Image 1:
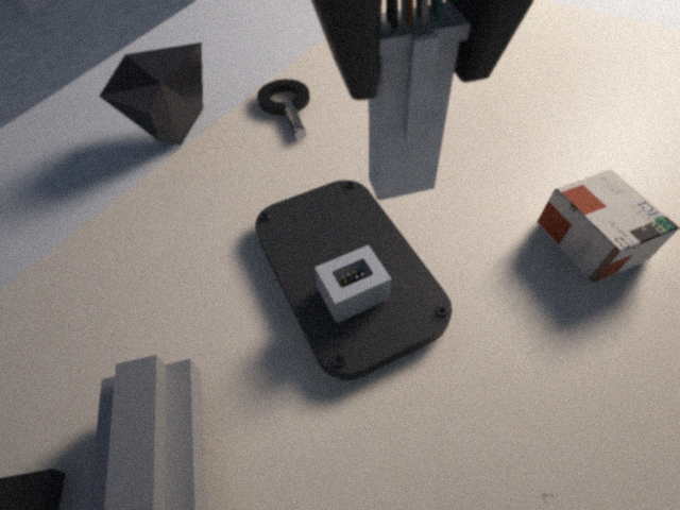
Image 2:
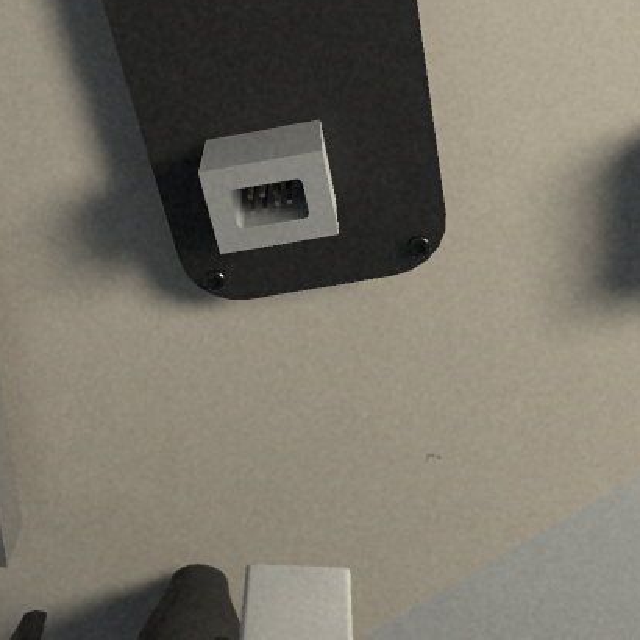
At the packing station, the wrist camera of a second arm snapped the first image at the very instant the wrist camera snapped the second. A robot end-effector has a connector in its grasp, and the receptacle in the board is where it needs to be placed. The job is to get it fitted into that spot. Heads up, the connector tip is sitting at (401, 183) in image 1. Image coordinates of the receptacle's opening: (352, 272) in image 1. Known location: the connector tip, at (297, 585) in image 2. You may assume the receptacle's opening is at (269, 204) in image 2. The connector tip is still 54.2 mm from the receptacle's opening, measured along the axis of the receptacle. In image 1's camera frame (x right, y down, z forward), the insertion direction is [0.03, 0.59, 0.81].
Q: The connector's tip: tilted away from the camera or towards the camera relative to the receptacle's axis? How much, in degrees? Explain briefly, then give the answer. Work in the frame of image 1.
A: Tip at (401, 183)
20 mm back along its center line: (409, 84)
If it were straight, that would be at (413, 85)
The difference has a component of 1.0 px away from the camera
At about 3.87 px/mm, that's 1.0 / 3.87 = 0.3 mm
Its tail end leans asin(0.3 / 20) = 1° that way, so its tip points towards the camera
So: towards, 1°
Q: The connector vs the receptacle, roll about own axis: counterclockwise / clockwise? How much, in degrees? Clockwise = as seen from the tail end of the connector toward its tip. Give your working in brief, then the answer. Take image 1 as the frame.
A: Across its tip, its midline runs from (372, 190) to (429, 177)
Matched to the receptacle, that would run from (375, 194) to (426, 173)
So it's rolled about 12° clockwise
So: clockwise, 12°
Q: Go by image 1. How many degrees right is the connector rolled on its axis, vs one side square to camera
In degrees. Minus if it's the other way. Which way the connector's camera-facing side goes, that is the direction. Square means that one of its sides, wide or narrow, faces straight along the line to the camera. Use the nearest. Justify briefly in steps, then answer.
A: Across its tip, its midline runs from (372, 190) to (429, 177)
Square to the camera, that would run from (371, 182) to (431, 185)
So it's rolled about 22° right
So: 22
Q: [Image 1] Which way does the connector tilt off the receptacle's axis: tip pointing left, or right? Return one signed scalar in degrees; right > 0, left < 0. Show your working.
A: Tip at (401, 183)
20 mm back along its center line: (409, 84)
If it were straight, that would be at (413, 85)
The difference has a component of 4.5 px left
At about 6.82 px/mm, that's 4.5 / 6.82 = 0.7 mm
Its tail end leans asin(0.7 / 20) = 2° that way, so its tip points right
So: 2
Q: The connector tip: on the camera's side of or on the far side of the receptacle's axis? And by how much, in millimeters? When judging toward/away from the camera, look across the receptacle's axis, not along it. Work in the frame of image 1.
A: camera's side, 15.4 mm
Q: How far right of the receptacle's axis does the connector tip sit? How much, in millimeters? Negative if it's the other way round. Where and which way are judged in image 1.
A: 10.2
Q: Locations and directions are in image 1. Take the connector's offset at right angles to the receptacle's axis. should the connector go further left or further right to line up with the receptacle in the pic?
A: further left
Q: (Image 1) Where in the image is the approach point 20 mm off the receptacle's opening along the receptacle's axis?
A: (352, 232)
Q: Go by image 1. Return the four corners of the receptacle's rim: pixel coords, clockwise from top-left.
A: (331, 271), (363, 258), (374, 274), (341, 288)
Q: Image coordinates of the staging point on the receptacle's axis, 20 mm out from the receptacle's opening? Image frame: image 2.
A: (265, 272)
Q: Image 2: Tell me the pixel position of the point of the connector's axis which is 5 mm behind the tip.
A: (296, 627)
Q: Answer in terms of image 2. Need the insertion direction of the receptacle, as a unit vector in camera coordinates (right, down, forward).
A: [0.00, -0.43, 0.91]
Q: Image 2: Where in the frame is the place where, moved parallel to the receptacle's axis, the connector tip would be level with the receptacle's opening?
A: (297, 300)
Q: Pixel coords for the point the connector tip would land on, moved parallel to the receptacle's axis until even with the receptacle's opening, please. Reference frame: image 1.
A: (384, 319)
